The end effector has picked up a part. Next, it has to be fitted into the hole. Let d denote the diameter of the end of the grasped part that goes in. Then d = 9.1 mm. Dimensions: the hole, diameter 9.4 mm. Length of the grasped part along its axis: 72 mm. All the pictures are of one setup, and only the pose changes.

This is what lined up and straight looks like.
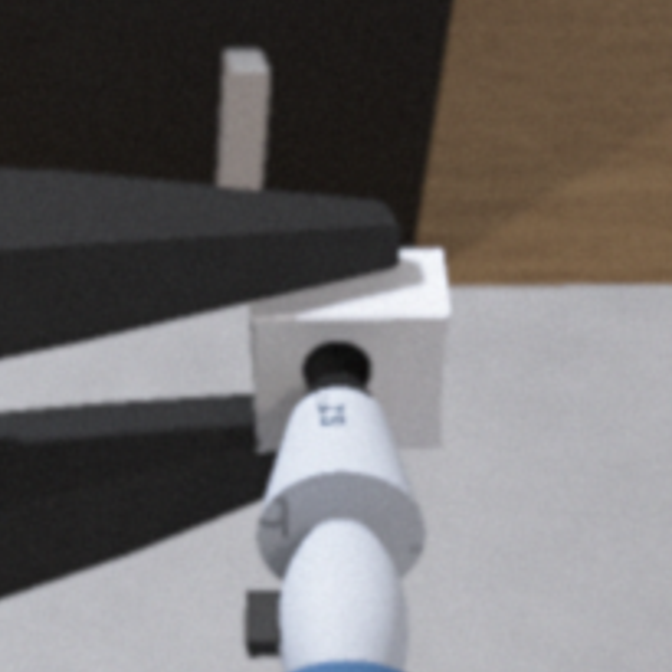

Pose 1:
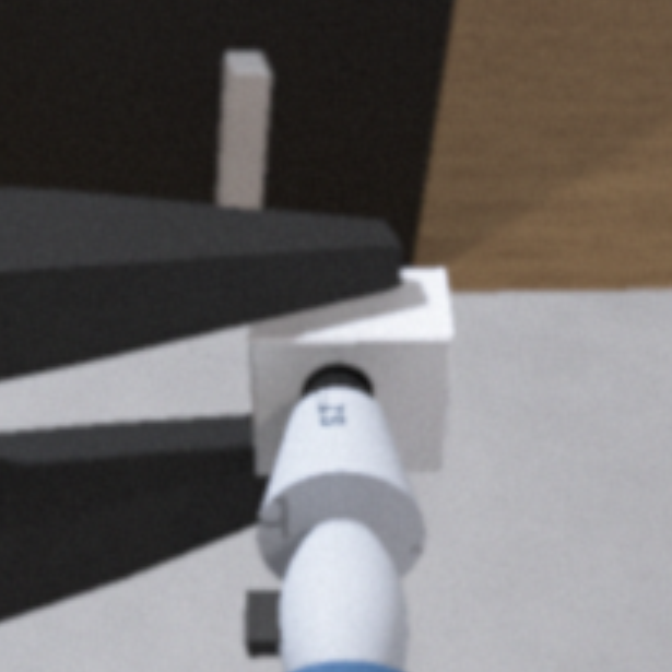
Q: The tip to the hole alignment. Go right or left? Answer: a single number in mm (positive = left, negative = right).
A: 0.0

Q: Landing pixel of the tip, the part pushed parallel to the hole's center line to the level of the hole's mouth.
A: (337, 393)

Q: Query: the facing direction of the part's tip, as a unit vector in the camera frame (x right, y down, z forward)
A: [-0.01, -0.71, 0.70]

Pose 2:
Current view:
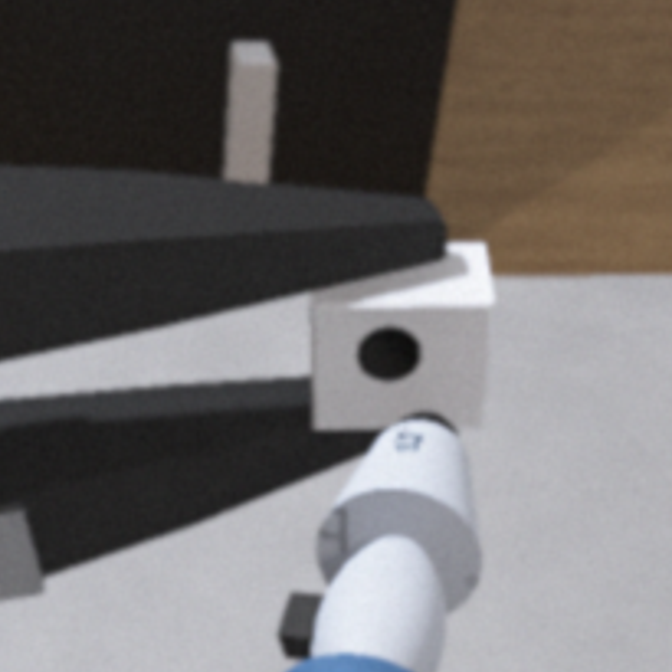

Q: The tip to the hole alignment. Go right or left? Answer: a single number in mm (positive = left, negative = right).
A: +4.4

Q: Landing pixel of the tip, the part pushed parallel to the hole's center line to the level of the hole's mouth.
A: (418, 338)

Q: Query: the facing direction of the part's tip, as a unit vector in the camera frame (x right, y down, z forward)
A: [0.18, -0.63, 0.76]

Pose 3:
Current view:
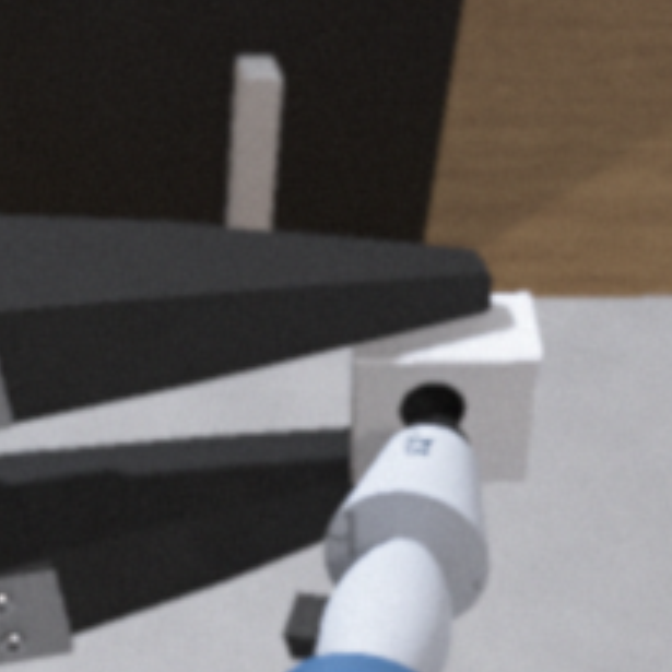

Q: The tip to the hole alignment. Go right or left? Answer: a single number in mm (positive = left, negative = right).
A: +0.4

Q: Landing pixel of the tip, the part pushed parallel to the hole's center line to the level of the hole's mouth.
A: (433, 388)

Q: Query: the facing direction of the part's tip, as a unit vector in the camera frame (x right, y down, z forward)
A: [0.20, -0.62, 0.76]

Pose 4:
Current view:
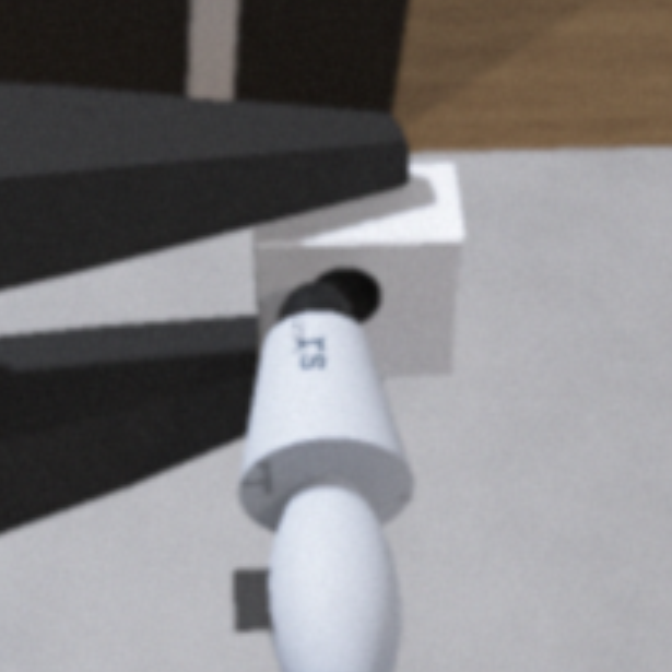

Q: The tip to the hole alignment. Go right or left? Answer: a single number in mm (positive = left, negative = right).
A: -3.9

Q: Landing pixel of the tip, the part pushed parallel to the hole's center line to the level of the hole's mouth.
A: (312, 271)

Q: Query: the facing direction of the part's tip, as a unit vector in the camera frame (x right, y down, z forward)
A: [-0.06, -0.87, 0.49]

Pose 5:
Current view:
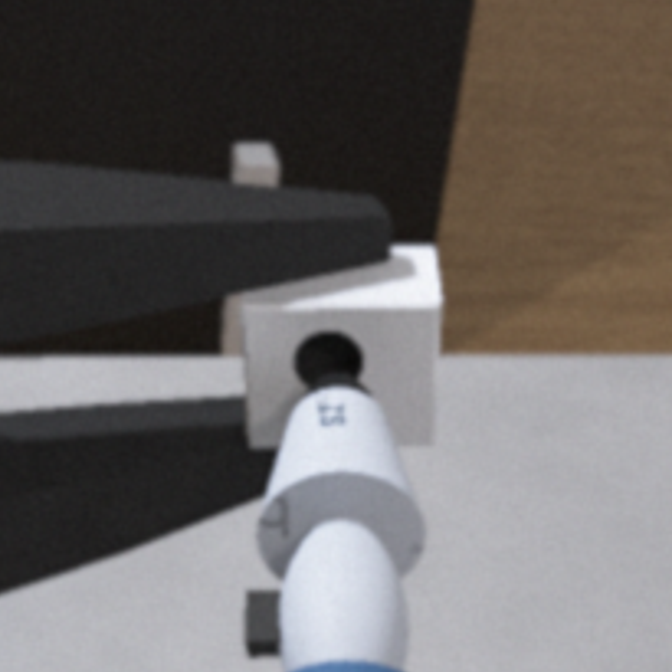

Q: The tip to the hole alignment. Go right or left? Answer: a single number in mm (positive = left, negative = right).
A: +1.1

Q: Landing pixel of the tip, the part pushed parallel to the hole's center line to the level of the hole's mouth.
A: (337, 372)

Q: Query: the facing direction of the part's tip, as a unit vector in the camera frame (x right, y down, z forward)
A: [-0.01, -0.71, 0.70]

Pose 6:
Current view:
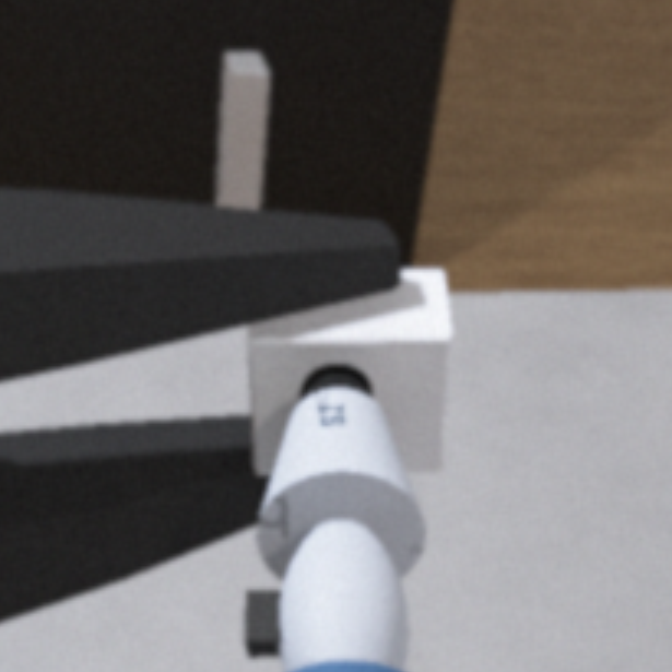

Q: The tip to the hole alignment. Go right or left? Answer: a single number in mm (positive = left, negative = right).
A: +0.1

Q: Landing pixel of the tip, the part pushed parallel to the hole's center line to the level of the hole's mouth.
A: (337, 394)

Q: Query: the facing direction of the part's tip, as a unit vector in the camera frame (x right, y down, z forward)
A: [-0.01, -0.71, 0.70]
